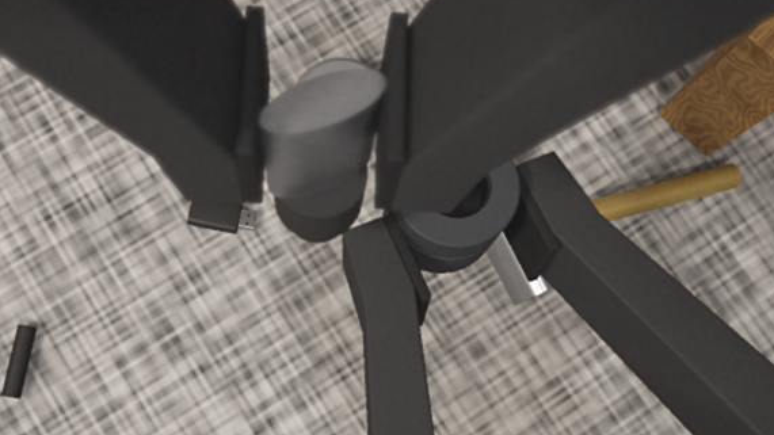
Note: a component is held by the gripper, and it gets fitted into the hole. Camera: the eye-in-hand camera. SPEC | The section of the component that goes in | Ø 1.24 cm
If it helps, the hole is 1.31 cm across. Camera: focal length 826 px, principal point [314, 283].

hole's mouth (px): [456, 184]
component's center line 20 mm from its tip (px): [319, 174]
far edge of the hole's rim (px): [464, 155]
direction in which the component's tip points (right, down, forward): [-0.01, 0.23, 0.97]
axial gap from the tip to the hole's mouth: 11 mm
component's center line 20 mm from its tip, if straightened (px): [319, 174]
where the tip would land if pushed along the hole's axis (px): [316, 228]
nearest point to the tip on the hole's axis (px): [466, 165]
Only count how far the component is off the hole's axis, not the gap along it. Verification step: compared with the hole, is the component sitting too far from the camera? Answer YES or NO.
NO
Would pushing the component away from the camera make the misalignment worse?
No
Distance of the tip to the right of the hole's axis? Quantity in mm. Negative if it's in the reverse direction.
-24
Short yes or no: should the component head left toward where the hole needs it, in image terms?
No
